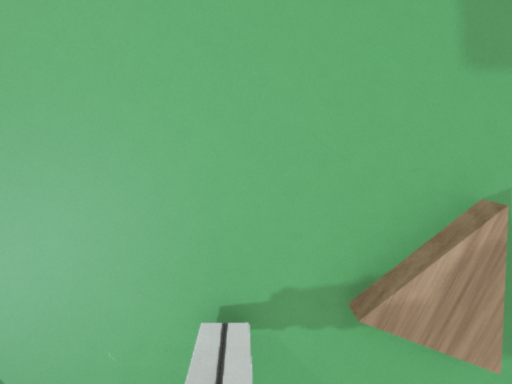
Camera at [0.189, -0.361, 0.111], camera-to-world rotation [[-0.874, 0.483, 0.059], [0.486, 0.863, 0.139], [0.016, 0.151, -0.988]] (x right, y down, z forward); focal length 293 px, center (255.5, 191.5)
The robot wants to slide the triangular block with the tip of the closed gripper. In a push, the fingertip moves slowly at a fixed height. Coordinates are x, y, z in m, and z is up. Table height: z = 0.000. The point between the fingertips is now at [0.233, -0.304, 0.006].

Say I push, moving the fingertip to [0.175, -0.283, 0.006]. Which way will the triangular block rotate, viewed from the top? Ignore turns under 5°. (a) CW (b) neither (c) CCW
b

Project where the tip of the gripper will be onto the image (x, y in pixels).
[380, 307]

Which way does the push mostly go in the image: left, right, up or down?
right

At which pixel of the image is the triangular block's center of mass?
[444, 294]

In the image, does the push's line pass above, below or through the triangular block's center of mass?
Through it
